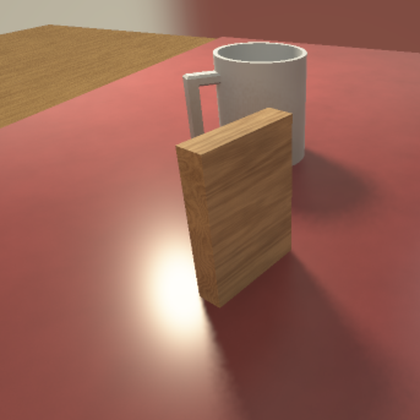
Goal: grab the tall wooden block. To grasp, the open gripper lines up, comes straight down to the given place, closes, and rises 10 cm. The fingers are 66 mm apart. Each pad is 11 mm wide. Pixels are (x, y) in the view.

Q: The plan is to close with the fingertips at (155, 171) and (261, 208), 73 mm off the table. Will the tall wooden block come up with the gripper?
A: Yes
